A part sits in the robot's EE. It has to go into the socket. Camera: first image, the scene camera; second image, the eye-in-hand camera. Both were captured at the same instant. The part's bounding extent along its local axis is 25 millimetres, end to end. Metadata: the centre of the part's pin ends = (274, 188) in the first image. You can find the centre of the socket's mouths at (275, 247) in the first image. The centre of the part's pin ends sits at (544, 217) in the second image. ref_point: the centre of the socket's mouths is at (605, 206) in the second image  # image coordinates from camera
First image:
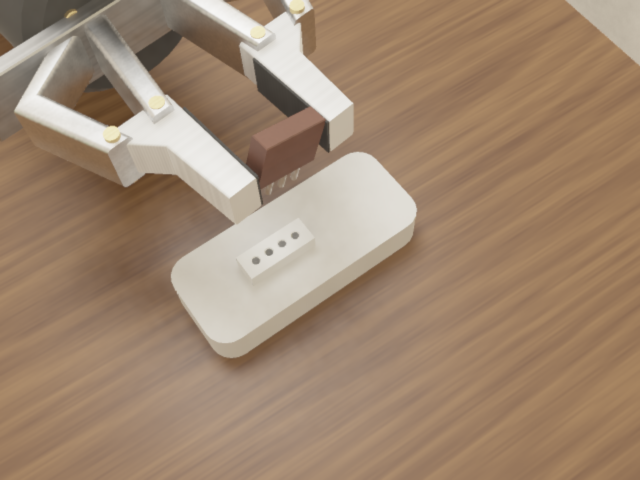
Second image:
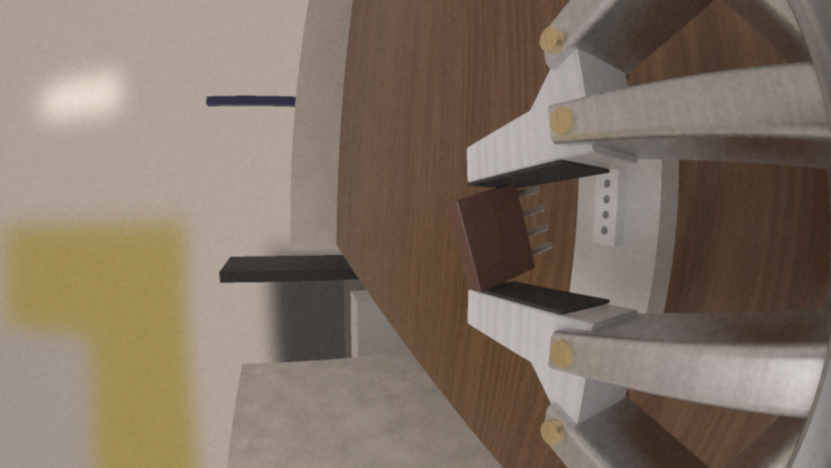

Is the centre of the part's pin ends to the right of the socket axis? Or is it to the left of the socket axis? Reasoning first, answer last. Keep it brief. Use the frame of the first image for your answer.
Leading end at (274, 188), socket at (275, 247)
Gap along the axis ≈ 30.1 mm
Pushed straight in, it lands at (282, 237)
Its miss has a component of 8.2 px to the right
Scale that way ≈ 3.1 px/mm
Offset = 8.2 / 3.1 = 2.6 mm
Answer: right

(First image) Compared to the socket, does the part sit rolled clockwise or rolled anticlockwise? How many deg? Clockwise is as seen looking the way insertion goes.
anticlockwise, 7 deg

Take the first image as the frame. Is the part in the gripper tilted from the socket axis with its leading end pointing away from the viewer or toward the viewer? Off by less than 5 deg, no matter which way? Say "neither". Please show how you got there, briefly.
Leading end at (274, 188)
20 mm back along its center line: (286, 140)
If it were straight, that would be at (267, 149)
The difference has a component of 7.0 px away from the viewer
At about 3.08 px/mm, that's 7.0 / 3.08 = 2.3 mm
Its back end leans asin(2.3 / 20) = 7° that way, so its leading end points toward the viewer
Answer: toward

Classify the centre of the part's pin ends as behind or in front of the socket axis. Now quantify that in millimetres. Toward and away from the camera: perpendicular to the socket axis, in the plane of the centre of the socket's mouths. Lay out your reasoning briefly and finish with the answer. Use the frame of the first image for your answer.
The first image: leading end at (274, 188), socket at (275, 247)
The second image: leading end at (544, 217), socket at (605, 206)
Let g be the gap along the axis, d the offset away from the first image's camera, and s the offset to the right in the first image
s ≈ 2.7 mm
In the first image it looks 16.8 mm out along the axis: 0.46 g + 0.89 d - 0.01 s = 16.8
In the second image it looks 16.3 mm out along the axis: 0.59 g - 0.73 d + 0.35 s = 16.3
Solving: g = 30.1 mm, d = 3.3 mm
Answer: behind, 3.3 mm

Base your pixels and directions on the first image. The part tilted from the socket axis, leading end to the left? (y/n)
yes
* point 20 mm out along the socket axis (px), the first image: (269, 217)
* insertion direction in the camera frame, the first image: [0.03, 0.47, 0.88]
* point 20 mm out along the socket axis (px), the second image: (565, 203)
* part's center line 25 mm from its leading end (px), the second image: (464, 246)
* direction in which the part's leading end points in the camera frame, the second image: [0.91, -0.29, 0.30]
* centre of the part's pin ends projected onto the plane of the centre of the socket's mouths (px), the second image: (609, 219)

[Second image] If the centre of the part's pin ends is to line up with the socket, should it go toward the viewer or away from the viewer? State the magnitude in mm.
away, 1.7 mm

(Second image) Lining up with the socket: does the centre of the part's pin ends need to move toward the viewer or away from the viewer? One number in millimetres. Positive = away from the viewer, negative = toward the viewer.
+1.7
